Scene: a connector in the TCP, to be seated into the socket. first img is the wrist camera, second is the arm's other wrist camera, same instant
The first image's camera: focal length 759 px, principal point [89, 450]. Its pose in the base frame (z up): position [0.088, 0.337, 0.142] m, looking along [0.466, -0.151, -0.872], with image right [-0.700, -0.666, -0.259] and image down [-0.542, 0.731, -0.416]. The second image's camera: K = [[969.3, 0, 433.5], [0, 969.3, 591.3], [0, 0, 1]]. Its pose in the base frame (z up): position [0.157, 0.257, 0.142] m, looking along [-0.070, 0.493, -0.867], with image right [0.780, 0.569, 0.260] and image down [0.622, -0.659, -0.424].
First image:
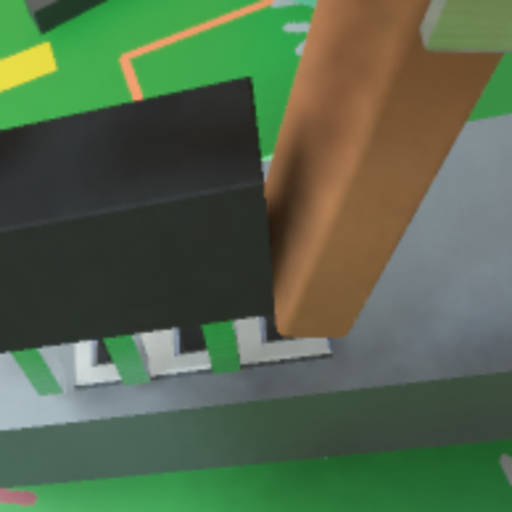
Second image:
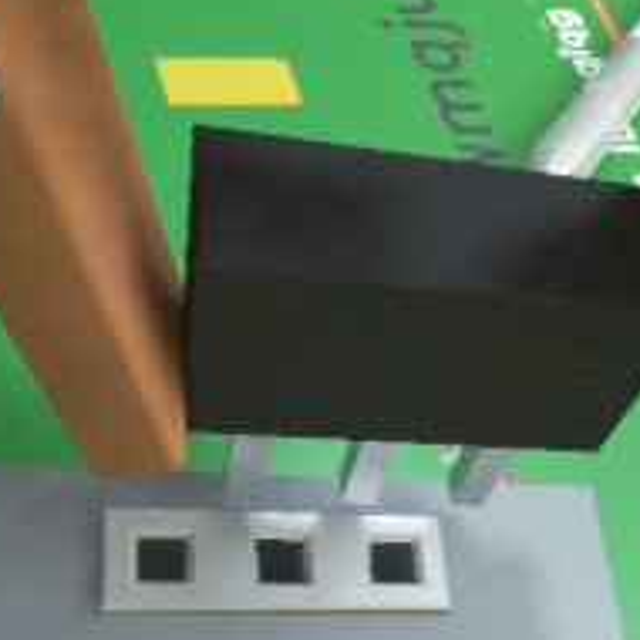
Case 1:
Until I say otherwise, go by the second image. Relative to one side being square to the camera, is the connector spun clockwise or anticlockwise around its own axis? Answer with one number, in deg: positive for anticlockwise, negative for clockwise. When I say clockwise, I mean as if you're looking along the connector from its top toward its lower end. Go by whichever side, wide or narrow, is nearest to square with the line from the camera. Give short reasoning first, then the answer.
Across its lower end, its midline runs from [224, 483] to [479, 492]
Square to the camera, that would run from [233, 440] to [477, 533]
So it's rolled about 22° anticlockwise
Answer: 22
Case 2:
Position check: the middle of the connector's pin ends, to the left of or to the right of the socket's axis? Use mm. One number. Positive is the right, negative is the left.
5.2
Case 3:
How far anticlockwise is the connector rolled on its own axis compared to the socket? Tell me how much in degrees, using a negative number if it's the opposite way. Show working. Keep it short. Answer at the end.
Across its lower end, its midline runs from [224, 483] to [479, 492]
Matched to the socket, that would run from [224, 483] to [479, 492]
So it's rolled about 0°
Answer: 0
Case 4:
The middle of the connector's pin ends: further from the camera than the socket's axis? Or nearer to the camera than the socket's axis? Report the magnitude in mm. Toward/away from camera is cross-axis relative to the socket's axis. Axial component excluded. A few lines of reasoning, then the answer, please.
The second image: lower end at [357, 488], socket at [282, 557]
The first image: lower end at [136, 372], socket at [195, 333]
Let g be the gap along the axis, d the offset away from the second image's camera, and s the offset to the right in the second image
s ≈ 5.2 mm
In the second image it looks 9.2 mm out along the axis: 0.47 g + 0.88 d - 0.05 s = 9.2
In the first image it looks -3.0 mm out along the axis: 0.56 g - 0.73 d + 0.39 s = -3.0
Solving: g = 3.0 mm, d = 9.2 mm
Answer: 9.2 mm further
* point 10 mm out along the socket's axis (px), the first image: [185, 290]
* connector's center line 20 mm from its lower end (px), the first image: [100, 282]
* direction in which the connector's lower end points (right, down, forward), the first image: [0.26, 0.42, 0.87]
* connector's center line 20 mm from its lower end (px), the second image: [400, 371]
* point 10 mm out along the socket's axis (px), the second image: [295, 509]
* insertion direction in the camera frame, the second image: [-0.26, 0.42, 0.87]
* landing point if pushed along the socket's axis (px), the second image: [351, 502]
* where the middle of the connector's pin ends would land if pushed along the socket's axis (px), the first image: [141, 383]
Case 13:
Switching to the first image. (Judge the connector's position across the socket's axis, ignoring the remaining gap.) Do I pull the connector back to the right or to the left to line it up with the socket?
right
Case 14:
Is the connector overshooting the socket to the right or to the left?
left
